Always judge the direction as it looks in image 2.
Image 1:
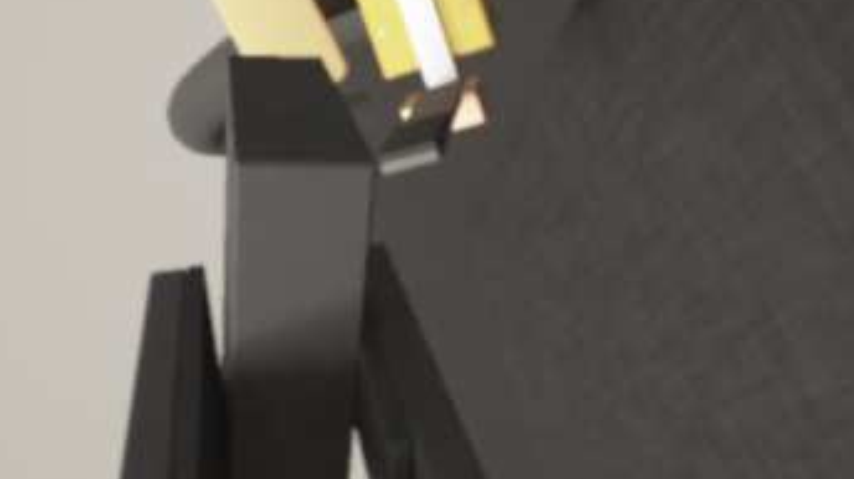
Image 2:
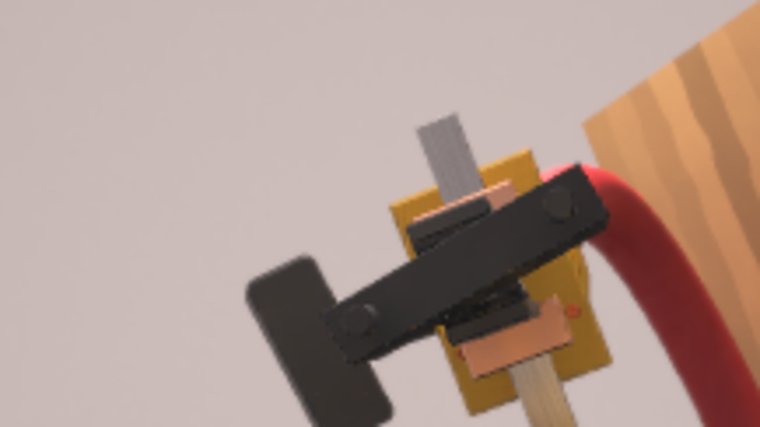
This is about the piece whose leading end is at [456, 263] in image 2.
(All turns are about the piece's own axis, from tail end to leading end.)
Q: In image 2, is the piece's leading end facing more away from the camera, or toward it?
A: Toward
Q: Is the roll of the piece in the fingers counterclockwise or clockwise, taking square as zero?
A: Counterclockwise
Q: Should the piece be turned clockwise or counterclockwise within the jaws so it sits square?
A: Clockwise
